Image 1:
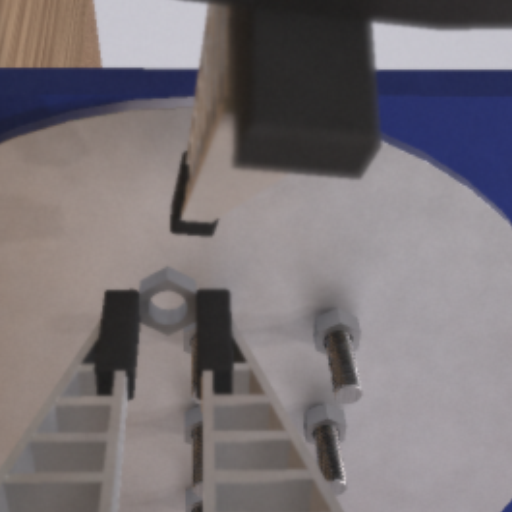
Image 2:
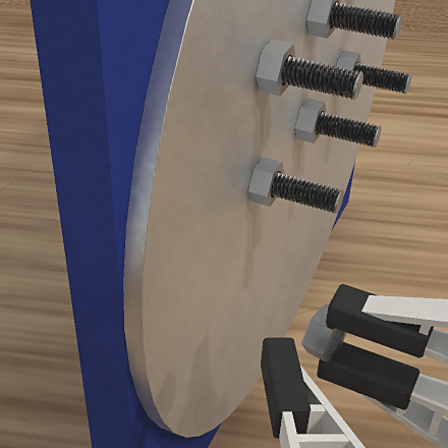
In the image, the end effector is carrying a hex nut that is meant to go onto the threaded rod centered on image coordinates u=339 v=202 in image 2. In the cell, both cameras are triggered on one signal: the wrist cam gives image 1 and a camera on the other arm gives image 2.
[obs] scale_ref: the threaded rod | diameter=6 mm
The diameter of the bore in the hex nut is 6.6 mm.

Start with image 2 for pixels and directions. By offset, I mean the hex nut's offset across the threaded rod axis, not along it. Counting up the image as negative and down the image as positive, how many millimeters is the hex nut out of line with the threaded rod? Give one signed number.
+27 mm
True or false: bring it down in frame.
False
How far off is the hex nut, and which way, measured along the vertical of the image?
27 mm toward the bottom
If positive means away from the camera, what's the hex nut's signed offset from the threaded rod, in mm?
-21 mm
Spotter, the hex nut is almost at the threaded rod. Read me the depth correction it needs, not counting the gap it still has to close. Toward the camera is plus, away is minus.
-21 mm
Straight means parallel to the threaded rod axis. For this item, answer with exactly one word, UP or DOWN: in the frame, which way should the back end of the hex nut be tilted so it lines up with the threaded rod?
UP
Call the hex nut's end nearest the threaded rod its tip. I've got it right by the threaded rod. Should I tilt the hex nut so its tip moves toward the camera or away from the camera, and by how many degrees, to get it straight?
Tip toward the camera, 9°
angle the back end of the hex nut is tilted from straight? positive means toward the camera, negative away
+9°
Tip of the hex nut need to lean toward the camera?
Yes
